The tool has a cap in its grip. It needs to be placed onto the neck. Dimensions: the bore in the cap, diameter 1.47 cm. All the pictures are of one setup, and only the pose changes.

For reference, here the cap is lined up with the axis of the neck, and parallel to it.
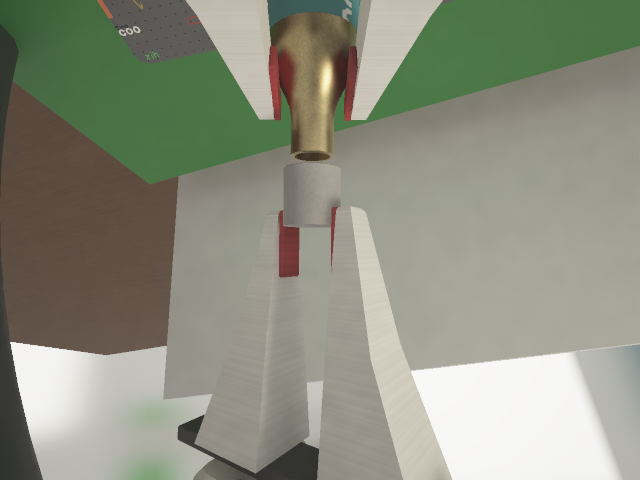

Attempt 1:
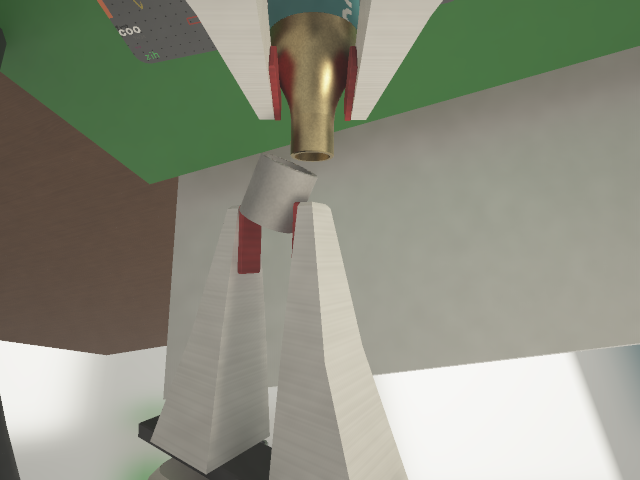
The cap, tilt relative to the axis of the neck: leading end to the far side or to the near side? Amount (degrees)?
18 degrees to the near side

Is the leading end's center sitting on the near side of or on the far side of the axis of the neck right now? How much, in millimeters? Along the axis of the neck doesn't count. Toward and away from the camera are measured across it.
8.3 mm to the near side

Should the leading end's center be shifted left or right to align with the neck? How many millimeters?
7.0 mm right

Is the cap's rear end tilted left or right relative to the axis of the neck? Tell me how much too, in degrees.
23 degrees left
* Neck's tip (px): [312, 156]
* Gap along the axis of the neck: 4.4 mm

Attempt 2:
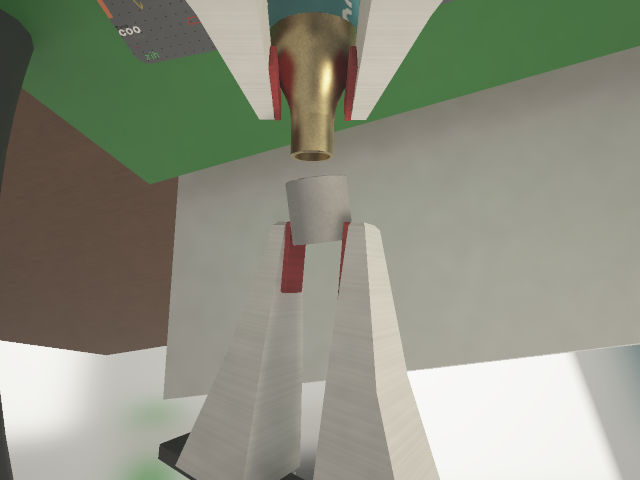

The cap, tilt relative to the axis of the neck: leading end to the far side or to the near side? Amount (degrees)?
3 degrees to the near side

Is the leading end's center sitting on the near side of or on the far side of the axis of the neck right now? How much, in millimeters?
8.3 mm to the near side

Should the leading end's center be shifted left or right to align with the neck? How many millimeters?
1.1 mm left

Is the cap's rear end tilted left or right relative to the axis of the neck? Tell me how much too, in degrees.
7 degrees right
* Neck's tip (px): [312, 156]
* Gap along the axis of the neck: 9.1 mm

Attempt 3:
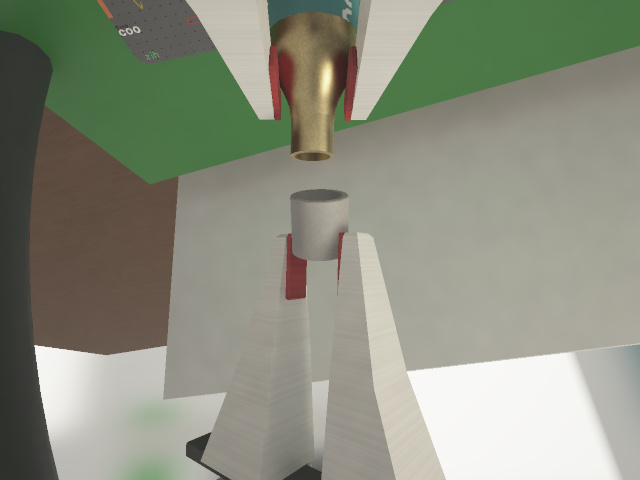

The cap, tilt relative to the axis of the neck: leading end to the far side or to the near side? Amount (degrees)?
21 degrees to the near side

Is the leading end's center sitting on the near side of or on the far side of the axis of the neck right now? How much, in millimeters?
3.1 mm to the near side

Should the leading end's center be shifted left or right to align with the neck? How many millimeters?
2.4 mm left

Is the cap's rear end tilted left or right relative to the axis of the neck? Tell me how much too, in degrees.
1 degree right
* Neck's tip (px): [312, 156]
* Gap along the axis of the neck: 13.0 mm

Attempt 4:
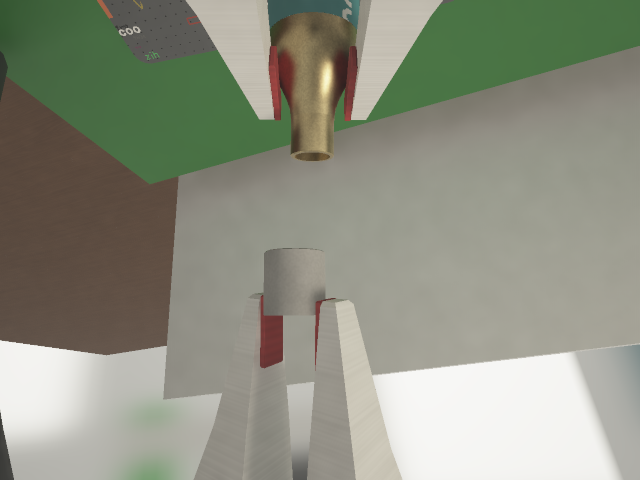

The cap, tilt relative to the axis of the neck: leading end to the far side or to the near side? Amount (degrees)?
9 degrees to the far side

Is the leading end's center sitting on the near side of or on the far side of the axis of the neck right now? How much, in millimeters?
6.6 mm to the near side

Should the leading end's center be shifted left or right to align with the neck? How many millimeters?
5.3 mm right

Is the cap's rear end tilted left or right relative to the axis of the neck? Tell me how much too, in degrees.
1 degree right
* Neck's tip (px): [312, 156]
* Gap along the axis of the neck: 31.2 mm

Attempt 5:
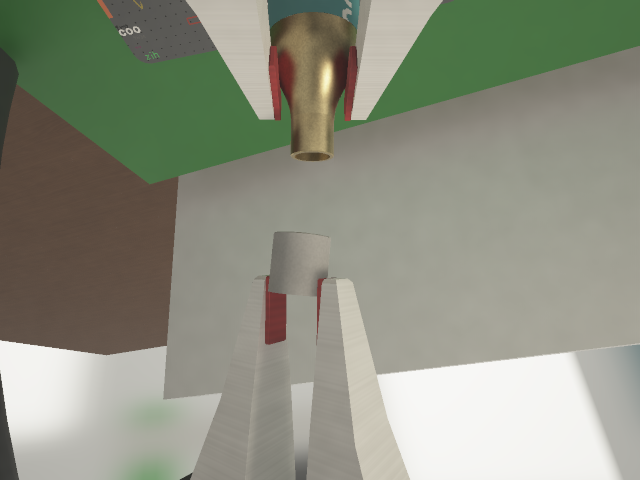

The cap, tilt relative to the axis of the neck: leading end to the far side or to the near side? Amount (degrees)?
4 degrees to the far side

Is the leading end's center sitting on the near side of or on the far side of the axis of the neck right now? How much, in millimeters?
0.2 mm to the near side

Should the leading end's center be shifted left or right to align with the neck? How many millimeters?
3.0 mm right

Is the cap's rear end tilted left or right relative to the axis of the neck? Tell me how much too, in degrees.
5 degrees left
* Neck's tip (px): [312, 156]
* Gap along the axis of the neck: 25.8 mm

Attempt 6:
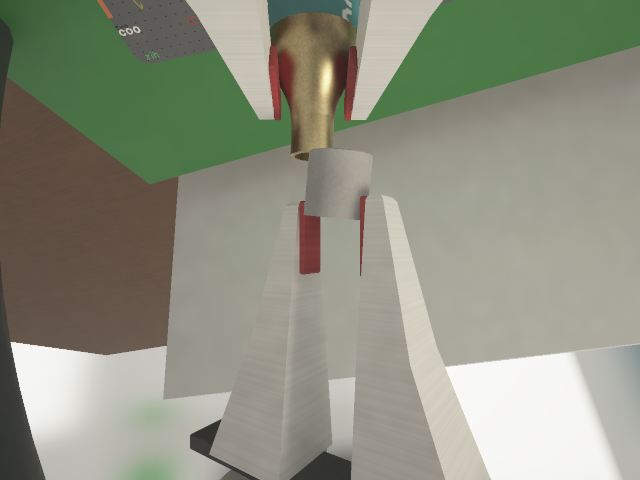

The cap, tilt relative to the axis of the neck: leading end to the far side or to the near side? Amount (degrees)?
6 degrees to the near side

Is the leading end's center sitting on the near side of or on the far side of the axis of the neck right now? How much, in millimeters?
12.3 mm to the near side

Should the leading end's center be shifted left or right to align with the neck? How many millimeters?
8.9 mm left

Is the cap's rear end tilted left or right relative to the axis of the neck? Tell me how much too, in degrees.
5 degrees left
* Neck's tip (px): [312, 156]
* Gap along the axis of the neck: 2.1 mm
